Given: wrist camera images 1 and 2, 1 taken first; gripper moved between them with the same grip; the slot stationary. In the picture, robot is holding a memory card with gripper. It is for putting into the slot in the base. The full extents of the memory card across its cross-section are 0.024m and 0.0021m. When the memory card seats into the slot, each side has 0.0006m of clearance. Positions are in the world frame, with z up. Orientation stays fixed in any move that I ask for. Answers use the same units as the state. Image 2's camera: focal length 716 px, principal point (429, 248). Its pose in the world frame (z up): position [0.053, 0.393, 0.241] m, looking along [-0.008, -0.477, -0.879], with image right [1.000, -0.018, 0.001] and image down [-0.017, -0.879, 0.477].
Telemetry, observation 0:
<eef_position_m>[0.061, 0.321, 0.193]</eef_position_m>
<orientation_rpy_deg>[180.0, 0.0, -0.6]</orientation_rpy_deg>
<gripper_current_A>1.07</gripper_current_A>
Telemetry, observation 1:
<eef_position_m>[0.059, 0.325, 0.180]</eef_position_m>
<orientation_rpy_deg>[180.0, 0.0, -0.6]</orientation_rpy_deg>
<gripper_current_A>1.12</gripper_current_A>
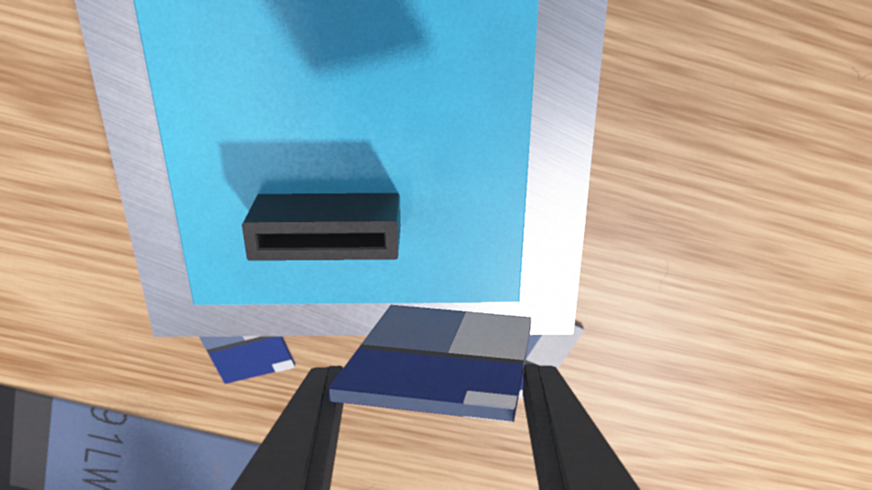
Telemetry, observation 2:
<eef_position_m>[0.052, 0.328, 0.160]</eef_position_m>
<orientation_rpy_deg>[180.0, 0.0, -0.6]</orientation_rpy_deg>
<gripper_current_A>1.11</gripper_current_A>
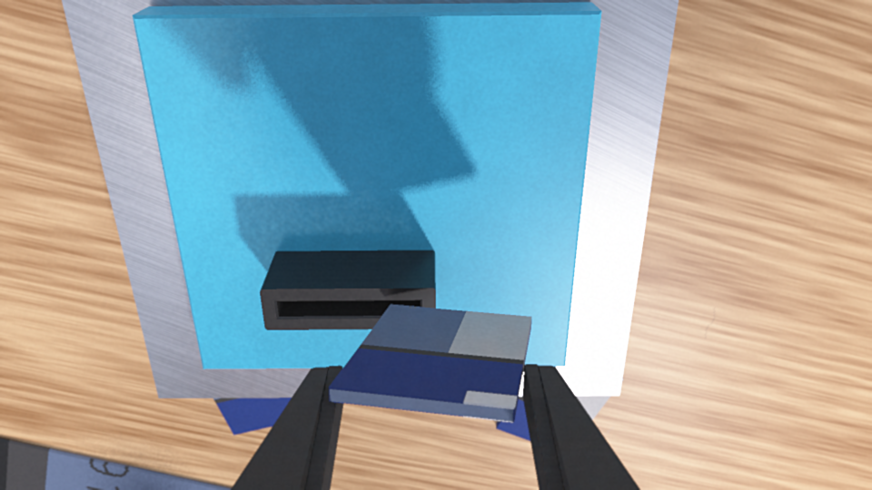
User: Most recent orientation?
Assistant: [180.0, 0.0, -0.6]

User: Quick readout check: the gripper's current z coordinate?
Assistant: 0.160

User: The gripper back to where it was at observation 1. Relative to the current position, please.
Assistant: [0.007, -0.003, 0.020]
